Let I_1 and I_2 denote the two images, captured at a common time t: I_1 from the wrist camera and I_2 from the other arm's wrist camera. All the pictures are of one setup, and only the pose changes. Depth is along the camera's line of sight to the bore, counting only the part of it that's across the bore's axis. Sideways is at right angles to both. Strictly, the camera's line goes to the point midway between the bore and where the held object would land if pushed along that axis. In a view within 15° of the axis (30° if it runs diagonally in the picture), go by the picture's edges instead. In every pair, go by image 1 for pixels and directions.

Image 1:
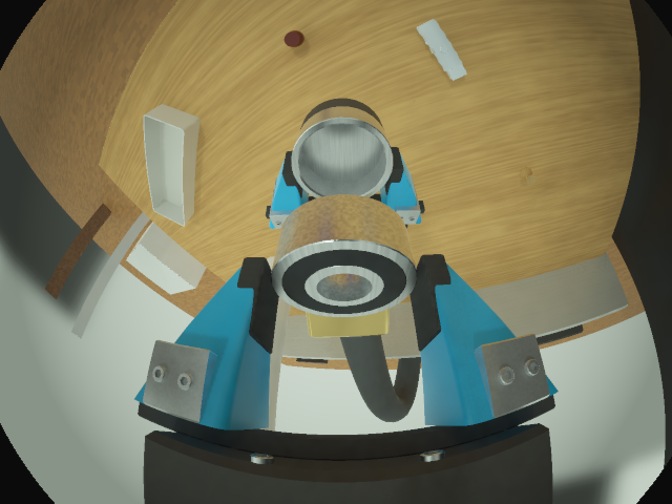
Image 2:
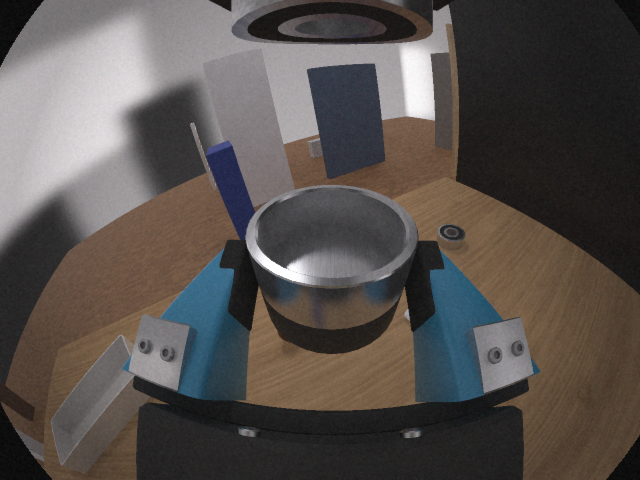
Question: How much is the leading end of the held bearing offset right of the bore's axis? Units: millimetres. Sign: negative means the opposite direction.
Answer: 0.0
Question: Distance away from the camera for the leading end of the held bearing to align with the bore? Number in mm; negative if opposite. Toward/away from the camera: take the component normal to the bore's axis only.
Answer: 0.0
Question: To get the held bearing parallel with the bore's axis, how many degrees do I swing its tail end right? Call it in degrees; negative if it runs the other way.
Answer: 0
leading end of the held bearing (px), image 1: (343, 245)
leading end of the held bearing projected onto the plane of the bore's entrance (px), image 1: (342, 165)
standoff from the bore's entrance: 54.9 mm

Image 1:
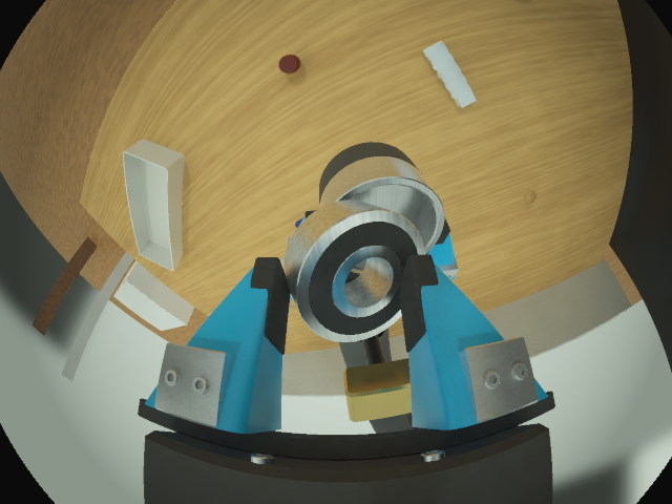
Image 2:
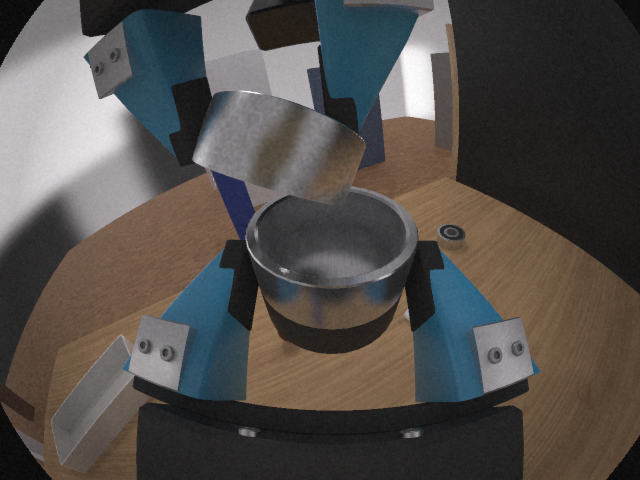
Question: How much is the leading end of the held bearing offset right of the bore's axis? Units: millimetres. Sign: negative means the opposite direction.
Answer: -17.8
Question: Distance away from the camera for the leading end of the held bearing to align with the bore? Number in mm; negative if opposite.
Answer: 4.4
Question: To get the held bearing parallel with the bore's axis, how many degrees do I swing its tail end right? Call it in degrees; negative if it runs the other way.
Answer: -24
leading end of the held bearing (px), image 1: (345, 262)
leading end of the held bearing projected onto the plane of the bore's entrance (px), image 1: (342, 236)
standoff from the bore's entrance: 14.1 mm

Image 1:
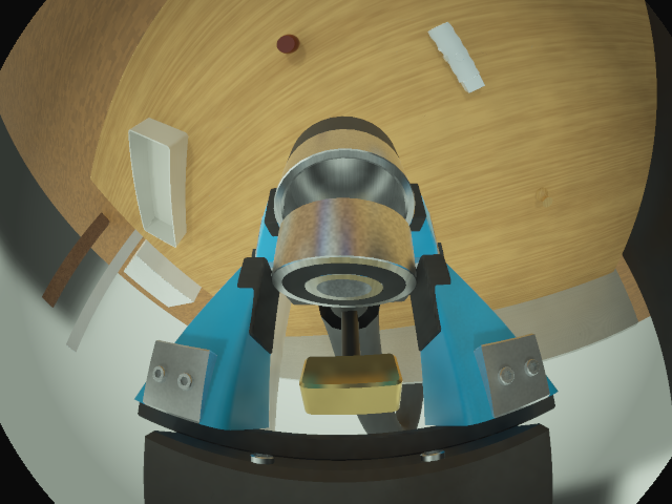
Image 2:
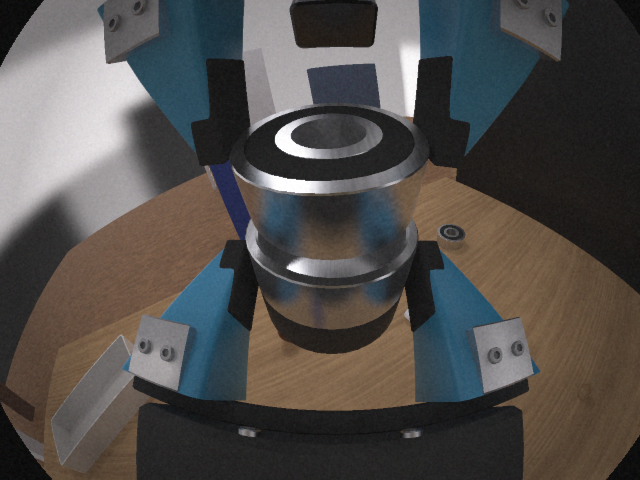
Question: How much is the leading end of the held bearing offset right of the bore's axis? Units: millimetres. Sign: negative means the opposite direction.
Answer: -0.1
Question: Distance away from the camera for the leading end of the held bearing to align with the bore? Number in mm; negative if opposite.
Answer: -2.3
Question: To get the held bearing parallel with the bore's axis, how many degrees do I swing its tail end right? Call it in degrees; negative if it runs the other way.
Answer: 2
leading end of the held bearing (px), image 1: (345, 241)
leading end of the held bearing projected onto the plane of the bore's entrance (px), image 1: (344, 219)
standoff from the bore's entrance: 11.5 mm

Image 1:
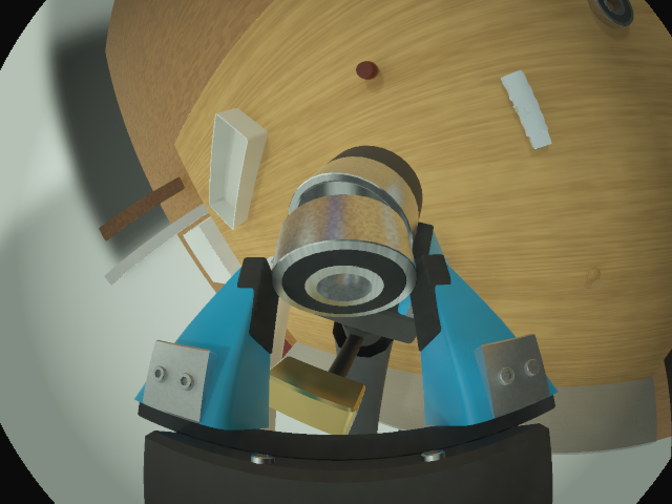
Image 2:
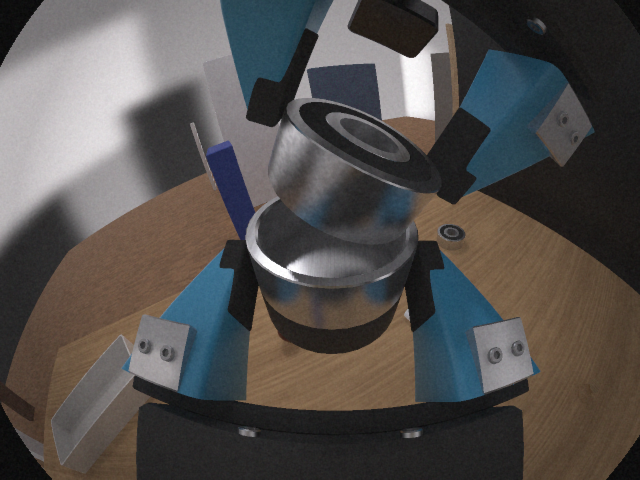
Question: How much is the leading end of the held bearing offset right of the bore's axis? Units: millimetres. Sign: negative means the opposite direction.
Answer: 1.4
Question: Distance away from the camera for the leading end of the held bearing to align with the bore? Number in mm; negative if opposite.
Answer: 5.2
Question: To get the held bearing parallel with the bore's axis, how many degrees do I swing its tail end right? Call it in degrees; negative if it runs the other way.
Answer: -24
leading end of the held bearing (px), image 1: (343, 245)
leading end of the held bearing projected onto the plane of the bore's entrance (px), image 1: (353, 229)
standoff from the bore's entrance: 10.6 mm

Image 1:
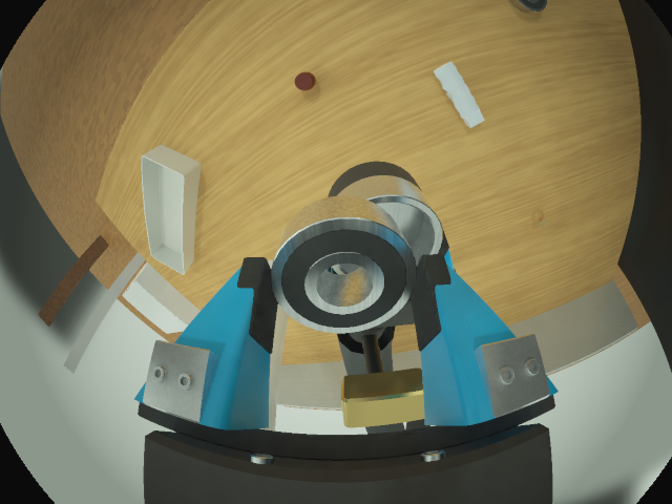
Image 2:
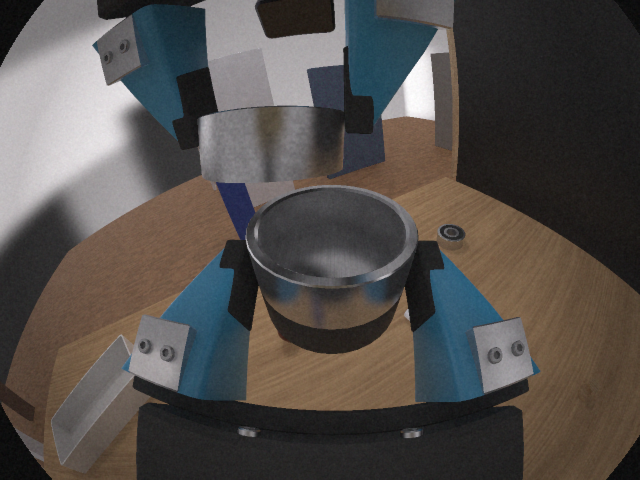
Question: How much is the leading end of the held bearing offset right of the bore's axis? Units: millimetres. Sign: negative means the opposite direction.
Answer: -18.1
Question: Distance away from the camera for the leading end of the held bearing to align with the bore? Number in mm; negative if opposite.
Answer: 13.2
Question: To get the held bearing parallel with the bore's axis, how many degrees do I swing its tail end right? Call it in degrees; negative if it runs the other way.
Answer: -3
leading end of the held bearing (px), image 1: (341, 255)
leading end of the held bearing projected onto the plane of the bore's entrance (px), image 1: (340, 232)
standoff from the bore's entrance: 14.4 mm

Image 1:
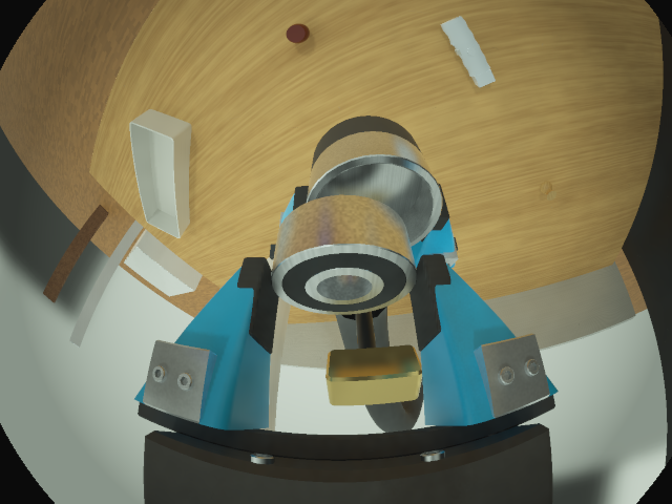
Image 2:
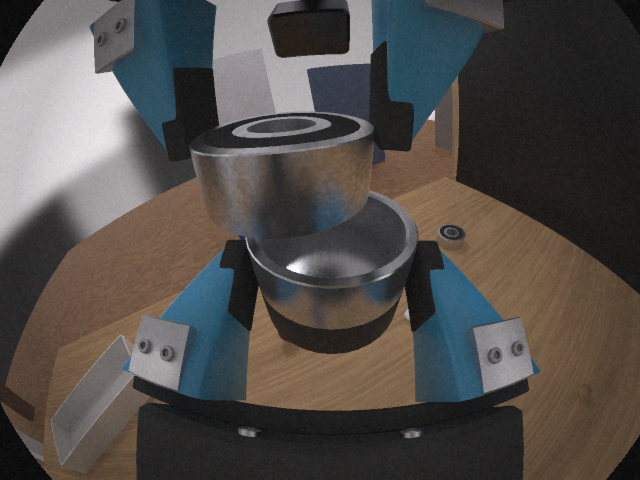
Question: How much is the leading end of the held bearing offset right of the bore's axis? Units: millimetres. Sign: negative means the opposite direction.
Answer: -13.1
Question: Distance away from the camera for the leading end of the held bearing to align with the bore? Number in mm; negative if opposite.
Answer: -0.5
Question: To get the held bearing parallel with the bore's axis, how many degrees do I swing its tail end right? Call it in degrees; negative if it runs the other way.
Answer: -1
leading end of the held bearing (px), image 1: (342, 244)
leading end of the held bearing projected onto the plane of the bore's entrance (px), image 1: (342, 220)
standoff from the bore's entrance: 12.3 mm
